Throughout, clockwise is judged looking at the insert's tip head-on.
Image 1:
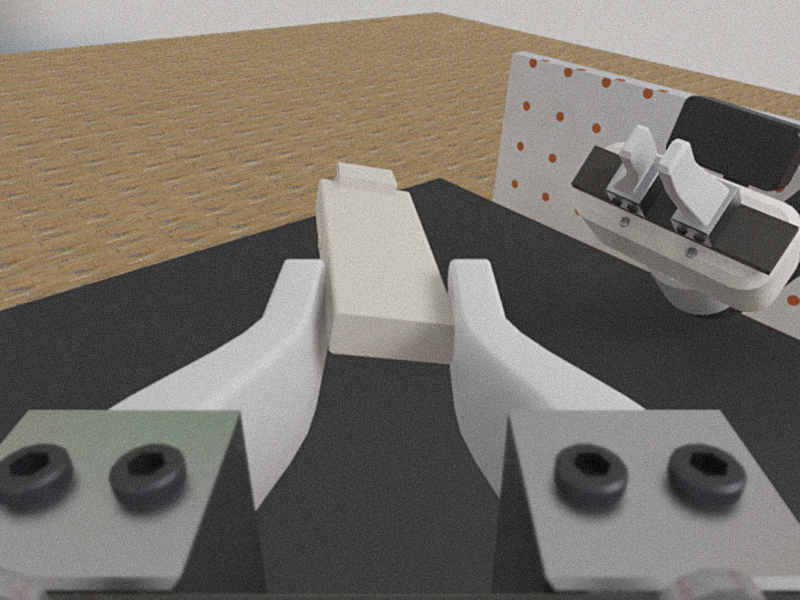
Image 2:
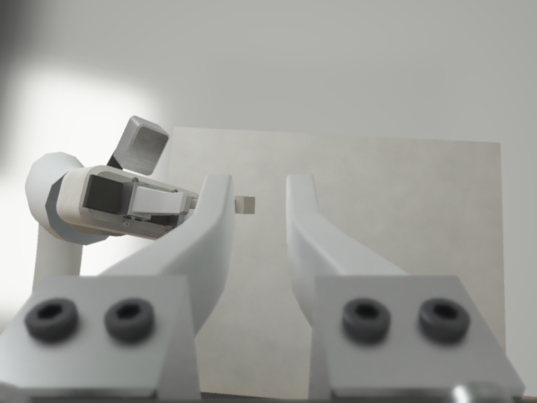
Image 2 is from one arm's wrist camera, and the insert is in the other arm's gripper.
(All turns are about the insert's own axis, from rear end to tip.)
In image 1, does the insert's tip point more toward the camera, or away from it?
away

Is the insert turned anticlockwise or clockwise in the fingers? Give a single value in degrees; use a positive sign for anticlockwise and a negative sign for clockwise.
11.7
